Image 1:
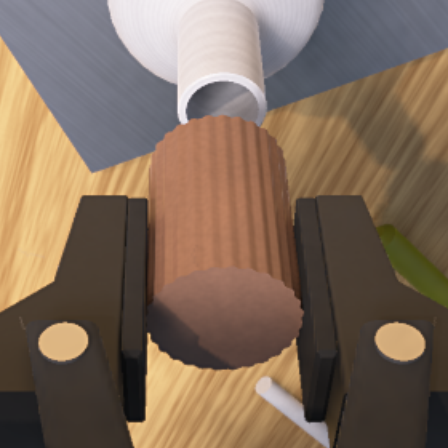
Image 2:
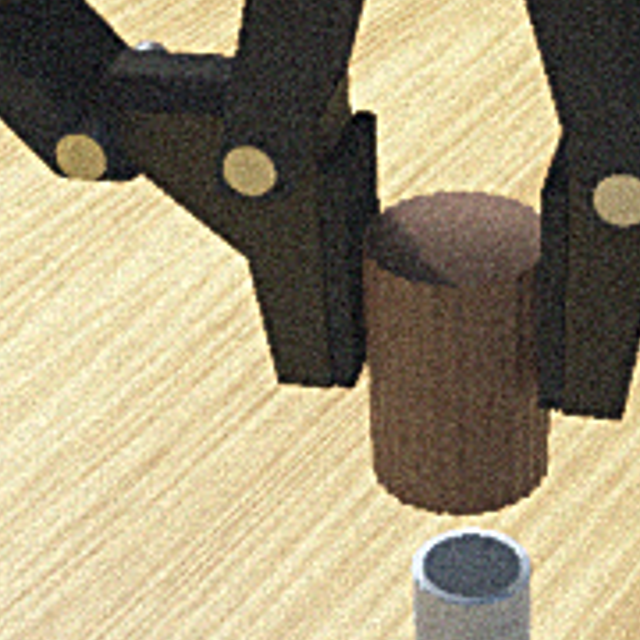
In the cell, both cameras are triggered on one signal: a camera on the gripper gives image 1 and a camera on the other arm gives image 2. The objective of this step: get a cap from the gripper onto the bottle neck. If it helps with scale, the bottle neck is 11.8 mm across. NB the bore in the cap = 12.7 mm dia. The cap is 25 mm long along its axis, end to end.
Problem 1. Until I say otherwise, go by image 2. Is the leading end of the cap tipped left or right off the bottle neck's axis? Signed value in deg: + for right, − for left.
0
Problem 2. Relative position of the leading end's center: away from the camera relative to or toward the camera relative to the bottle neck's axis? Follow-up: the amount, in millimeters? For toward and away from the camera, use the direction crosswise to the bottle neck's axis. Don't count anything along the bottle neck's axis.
0.5 mm away
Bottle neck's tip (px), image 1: [222, 111]
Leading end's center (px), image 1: [217, 169]
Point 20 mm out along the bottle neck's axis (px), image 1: [227, 214]
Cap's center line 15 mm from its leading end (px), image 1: [221, 256]
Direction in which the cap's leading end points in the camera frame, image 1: [0.00, -0.72, 0.69]
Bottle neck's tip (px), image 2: [471, 564]
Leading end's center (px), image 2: [460, 461]
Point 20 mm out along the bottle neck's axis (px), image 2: [469, 398]
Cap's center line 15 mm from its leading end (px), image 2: [458, 328]
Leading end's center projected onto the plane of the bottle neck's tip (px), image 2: [461, 561]
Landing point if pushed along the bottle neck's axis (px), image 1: [214, 109]
